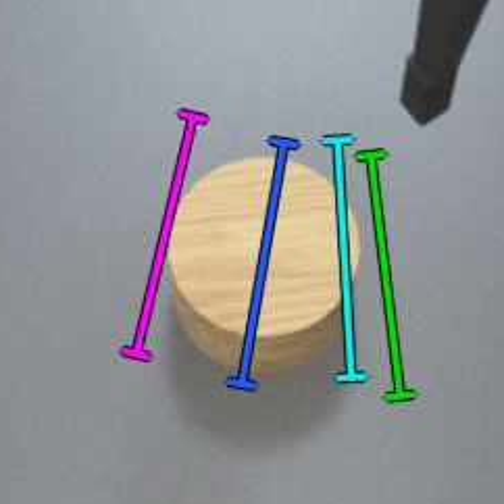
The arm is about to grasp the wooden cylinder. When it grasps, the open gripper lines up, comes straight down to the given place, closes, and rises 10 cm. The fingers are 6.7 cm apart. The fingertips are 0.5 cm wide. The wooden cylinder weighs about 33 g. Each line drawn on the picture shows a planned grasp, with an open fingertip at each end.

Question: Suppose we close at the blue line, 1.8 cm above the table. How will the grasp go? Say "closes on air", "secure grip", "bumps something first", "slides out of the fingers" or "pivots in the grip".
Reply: secure grip
